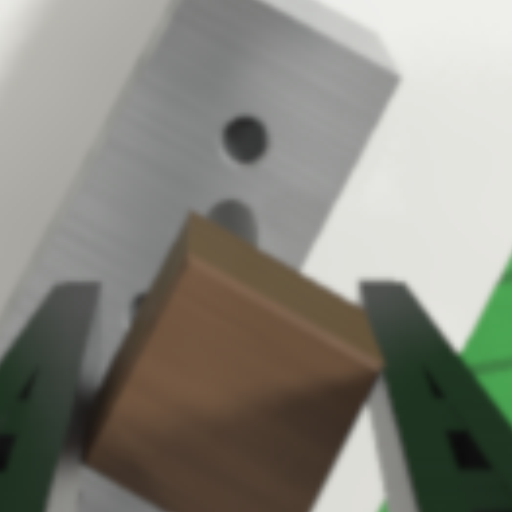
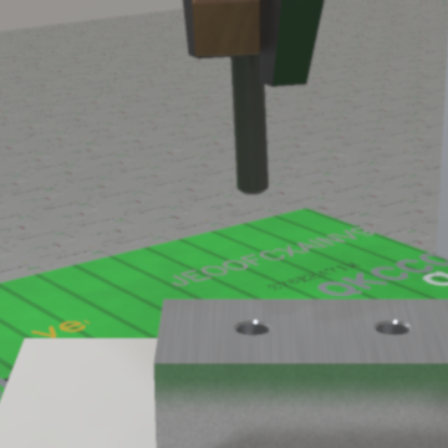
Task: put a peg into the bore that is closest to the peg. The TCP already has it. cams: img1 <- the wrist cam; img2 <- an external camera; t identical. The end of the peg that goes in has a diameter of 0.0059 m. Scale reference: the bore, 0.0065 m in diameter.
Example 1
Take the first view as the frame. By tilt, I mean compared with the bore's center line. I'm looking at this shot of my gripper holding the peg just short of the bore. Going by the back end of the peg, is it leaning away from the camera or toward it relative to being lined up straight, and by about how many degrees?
Toward the camera, 3°
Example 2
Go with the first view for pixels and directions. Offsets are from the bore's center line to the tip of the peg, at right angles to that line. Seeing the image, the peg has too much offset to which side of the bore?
The left
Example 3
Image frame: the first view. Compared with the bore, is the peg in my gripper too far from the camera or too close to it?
It's too close to the camera.
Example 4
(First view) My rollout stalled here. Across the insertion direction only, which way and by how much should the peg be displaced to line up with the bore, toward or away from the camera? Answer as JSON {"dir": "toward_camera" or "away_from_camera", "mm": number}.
{"dir": "away_from_camera", "mm": 1.2}
